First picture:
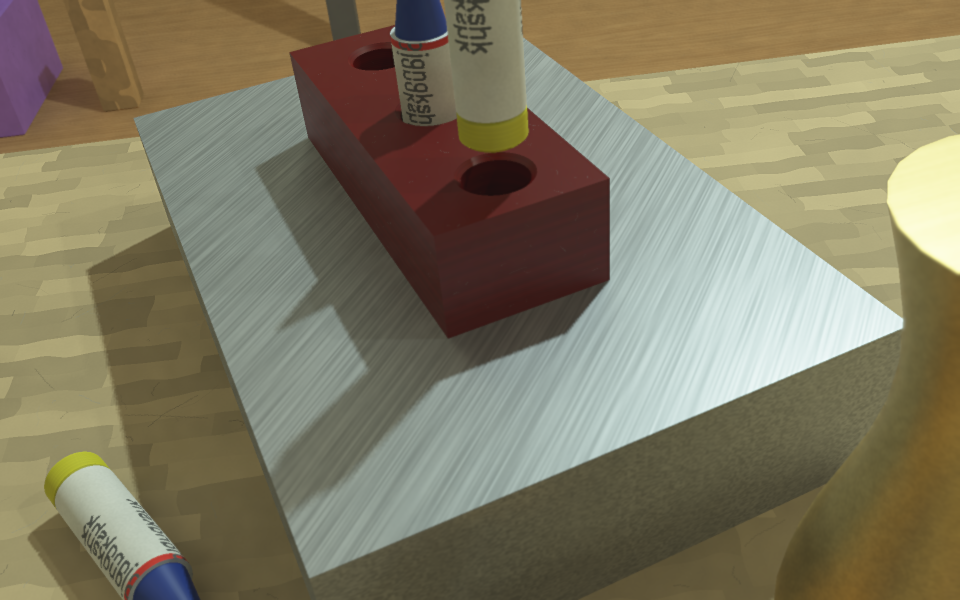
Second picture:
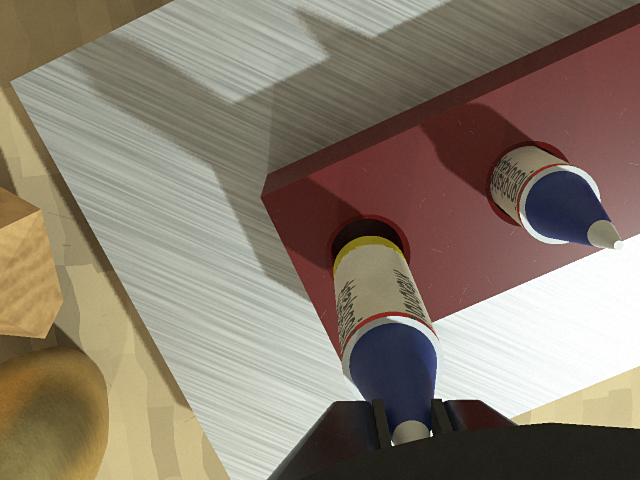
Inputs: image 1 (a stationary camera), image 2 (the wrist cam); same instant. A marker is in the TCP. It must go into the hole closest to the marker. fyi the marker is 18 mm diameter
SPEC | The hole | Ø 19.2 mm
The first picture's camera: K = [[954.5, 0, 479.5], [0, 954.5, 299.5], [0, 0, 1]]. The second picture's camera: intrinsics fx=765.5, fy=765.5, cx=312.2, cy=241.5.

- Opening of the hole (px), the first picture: (495, 173)
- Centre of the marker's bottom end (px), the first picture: (493, 136)
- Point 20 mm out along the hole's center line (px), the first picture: (489, 105)
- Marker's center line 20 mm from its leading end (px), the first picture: (487, 64)
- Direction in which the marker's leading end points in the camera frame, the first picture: [0.08, 0.78, 0.62]
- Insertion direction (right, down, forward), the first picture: [0.08, 0.78, 0.62]
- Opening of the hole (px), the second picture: (367, 255)
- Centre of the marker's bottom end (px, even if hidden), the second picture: (369, 270)
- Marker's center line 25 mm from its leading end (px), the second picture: (378, 304)
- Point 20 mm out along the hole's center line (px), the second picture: (374, 279)
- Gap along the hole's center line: 11.1 mm
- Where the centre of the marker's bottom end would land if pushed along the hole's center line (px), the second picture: (366, 257)
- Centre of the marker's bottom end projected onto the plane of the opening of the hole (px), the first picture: (497, 173)

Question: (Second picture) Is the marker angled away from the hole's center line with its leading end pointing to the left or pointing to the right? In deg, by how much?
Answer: 0°

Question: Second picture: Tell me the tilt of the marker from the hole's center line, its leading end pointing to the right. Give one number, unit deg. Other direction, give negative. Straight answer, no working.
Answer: 0

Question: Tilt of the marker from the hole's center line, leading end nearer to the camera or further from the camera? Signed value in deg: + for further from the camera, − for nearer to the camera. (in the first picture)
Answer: 0

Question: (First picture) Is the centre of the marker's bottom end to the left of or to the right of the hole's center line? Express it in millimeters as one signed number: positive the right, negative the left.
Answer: 0.4
